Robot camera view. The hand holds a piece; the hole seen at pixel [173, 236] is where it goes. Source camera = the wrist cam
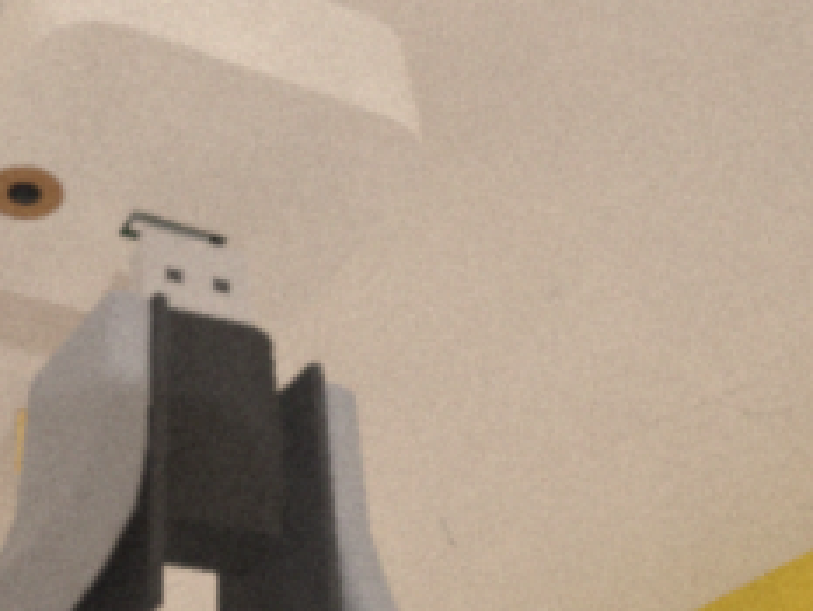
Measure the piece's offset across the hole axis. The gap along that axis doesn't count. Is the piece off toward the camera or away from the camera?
toward the camera

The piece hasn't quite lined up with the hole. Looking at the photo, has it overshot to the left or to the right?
It has overshot to the right.

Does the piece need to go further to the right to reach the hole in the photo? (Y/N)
N

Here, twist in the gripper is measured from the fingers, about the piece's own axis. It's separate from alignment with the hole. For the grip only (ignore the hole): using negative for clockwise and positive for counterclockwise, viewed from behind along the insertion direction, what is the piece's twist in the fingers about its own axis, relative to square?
11°

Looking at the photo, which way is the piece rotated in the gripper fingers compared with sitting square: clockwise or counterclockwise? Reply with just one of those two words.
counterclockwise

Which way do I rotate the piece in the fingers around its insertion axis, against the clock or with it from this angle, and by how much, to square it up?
With the clock, 11°
